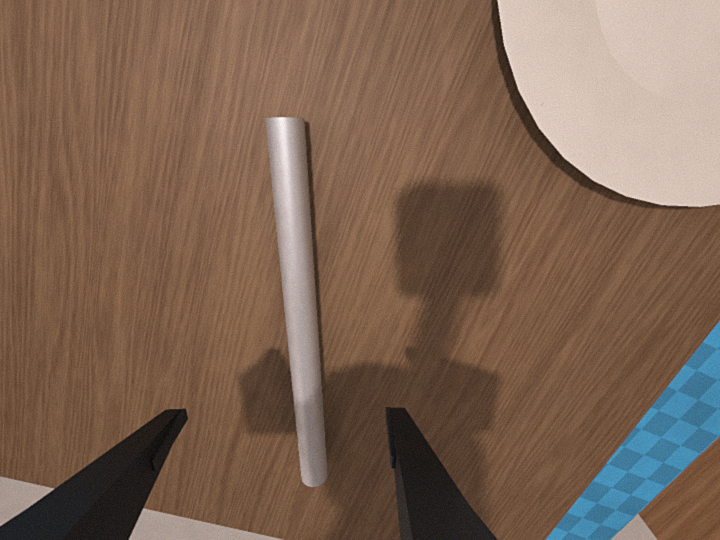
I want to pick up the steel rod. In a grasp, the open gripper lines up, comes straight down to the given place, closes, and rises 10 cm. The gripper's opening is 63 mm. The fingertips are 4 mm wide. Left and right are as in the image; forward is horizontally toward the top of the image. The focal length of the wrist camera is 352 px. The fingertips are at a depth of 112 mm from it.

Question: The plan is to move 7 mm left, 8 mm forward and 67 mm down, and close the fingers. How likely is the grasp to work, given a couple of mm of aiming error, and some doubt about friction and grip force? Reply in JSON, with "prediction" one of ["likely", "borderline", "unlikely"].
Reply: {"prediction": "unlikely"}

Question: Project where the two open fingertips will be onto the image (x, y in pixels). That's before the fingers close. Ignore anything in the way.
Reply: (231, 300) and (360, 300)

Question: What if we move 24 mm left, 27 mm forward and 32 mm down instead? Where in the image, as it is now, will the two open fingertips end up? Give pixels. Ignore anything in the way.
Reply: (148, 295) and (316, 294)

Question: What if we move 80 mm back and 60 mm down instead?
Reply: (260, 447) and (373, 446)

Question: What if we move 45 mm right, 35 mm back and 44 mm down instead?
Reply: (337, 403) and (471, 402)

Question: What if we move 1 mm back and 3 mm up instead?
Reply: (184, 422) and (386, 420)
